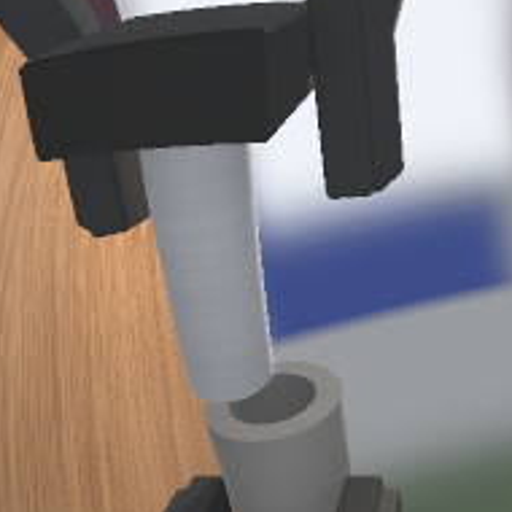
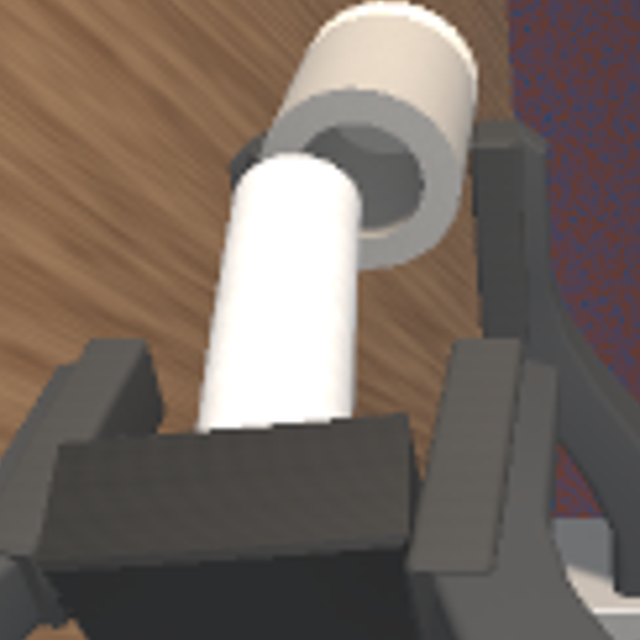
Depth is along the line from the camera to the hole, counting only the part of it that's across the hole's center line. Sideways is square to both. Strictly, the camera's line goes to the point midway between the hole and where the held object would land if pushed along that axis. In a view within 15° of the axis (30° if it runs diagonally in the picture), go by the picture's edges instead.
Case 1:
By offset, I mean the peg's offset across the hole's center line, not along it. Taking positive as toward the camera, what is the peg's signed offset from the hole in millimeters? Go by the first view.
-2.3 mm

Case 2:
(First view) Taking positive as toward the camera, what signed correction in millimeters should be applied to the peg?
+2.3 mm

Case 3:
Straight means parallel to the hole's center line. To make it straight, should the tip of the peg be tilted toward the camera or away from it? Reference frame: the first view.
The tip should be tilted 9.9° toward the camera.

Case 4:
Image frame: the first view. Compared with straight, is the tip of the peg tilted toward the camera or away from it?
The tip is tilted 9.9° away from the camera.

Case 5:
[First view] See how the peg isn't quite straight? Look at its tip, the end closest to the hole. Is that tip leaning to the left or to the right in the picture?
Left

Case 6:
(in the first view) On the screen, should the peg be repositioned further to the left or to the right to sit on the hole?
It should be repositioned further to the right.

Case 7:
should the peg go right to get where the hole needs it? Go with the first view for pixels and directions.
yes

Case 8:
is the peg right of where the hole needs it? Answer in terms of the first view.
no
